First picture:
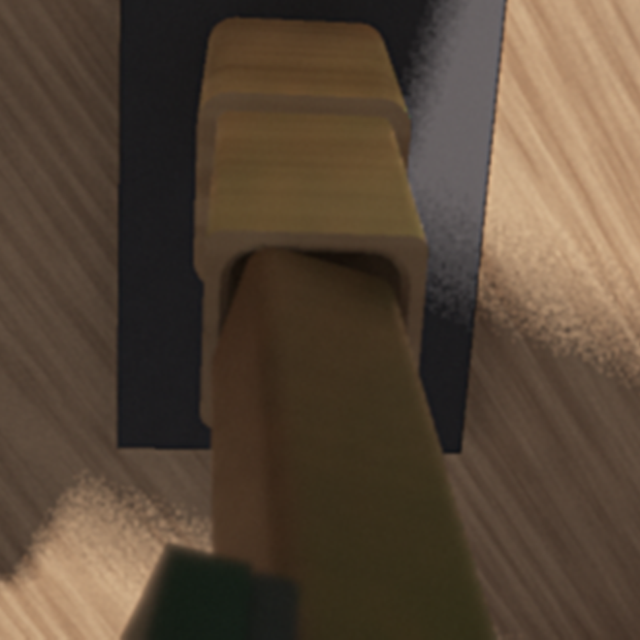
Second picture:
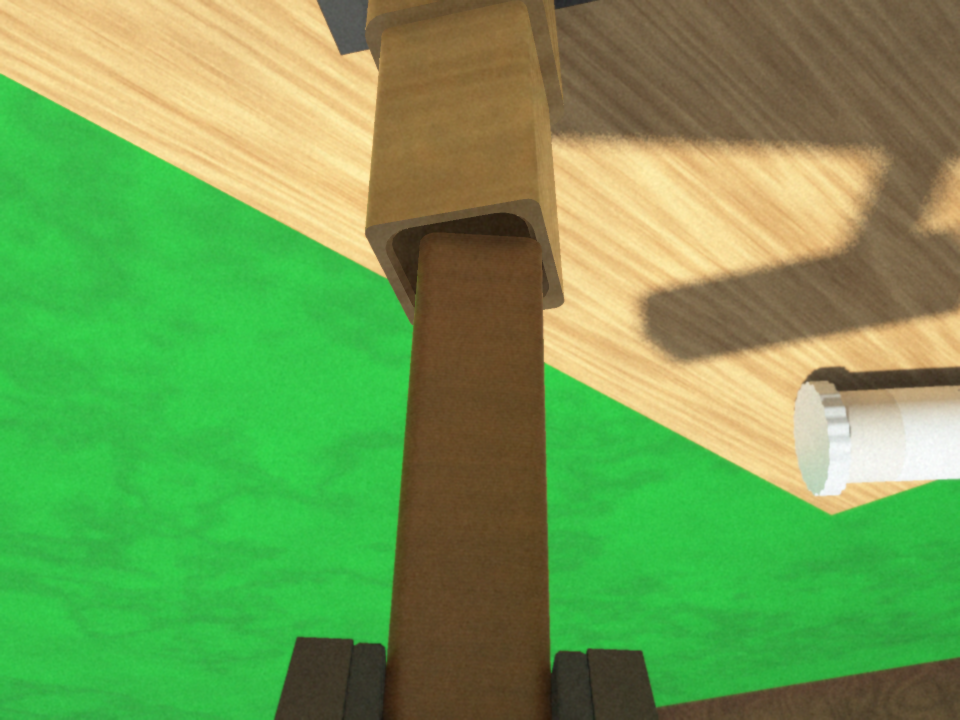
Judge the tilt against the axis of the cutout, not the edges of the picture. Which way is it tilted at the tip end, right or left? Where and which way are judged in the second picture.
right
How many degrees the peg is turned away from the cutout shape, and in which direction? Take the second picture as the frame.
17° clockwise
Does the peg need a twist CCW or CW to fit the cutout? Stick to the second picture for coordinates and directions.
It needs a 17° twist CCW.
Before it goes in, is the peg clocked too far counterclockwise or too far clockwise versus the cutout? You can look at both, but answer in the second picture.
clockwise
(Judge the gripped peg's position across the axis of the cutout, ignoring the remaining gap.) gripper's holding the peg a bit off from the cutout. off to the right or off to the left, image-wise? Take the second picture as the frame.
to the right
